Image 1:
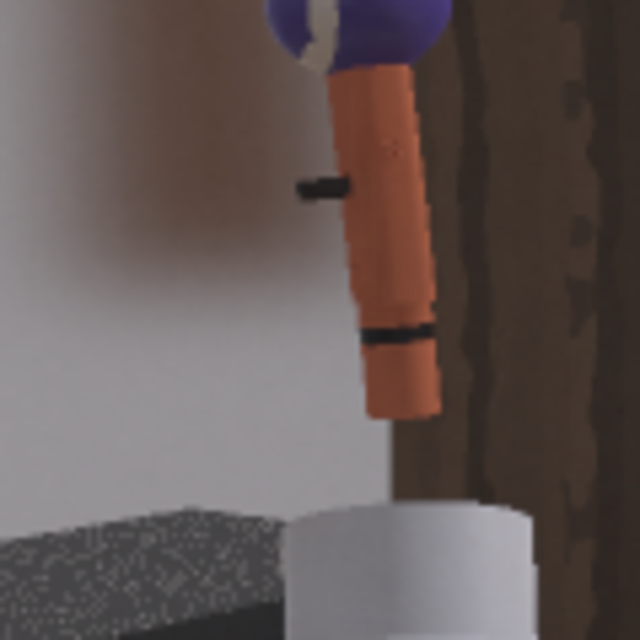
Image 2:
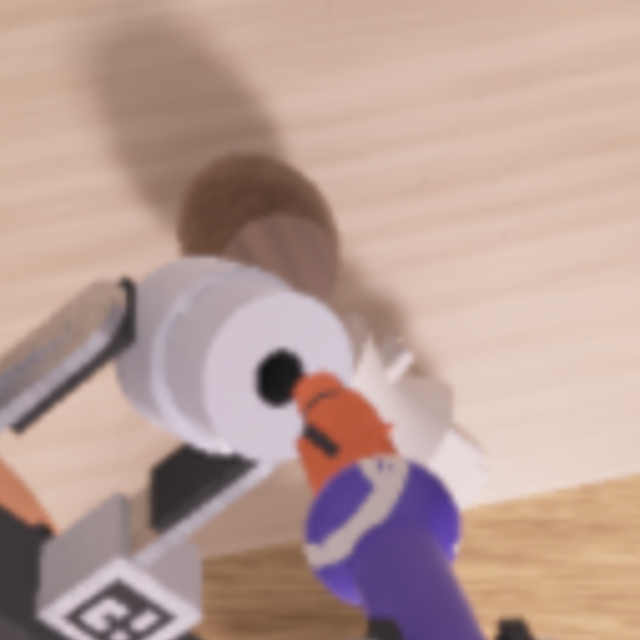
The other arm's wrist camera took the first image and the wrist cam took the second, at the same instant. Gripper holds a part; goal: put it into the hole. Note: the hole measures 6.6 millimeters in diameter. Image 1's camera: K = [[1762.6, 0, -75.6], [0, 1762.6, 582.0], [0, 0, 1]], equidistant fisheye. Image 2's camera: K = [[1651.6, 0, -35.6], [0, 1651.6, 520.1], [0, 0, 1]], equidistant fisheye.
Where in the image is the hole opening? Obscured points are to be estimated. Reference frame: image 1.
[407, 527]
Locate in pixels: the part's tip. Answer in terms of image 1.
[404, 414]
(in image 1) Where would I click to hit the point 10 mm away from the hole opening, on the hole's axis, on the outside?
[402, 407]
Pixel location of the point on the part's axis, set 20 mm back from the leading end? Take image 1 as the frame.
[378, 170]
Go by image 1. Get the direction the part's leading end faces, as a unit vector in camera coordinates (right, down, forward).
[0.13, 0.97, 0.19]
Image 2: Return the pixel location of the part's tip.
[320, 394]
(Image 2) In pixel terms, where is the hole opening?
[280, 378]
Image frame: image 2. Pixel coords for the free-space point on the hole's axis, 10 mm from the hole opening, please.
[322, 394]
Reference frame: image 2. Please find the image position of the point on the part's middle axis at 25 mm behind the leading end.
[365, 492]
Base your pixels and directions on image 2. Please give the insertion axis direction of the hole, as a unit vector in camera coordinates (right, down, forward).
[-0.32, -0.26, 0.91]
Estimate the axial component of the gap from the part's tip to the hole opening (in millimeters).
9.4
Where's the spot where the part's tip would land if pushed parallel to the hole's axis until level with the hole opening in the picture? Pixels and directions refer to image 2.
[280, 379]
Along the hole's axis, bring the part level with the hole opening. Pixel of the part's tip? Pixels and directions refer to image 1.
[408, 527]
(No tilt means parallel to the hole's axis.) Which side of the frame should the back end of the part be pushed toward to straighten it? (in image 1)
Right
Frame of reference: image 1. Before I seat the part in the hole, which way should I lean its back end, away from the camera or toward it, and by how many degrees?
Away from the camera, by 22 degrees.
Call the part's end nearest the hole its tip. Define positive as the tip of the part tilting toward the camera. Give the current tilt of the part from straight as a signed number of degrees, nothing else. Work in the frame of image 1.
-22
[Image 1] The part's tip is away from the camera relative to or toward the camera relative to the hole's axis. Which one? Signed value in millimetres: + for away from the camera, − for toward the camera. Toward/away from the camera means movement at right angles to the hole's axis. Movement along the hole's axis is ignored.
-0.1
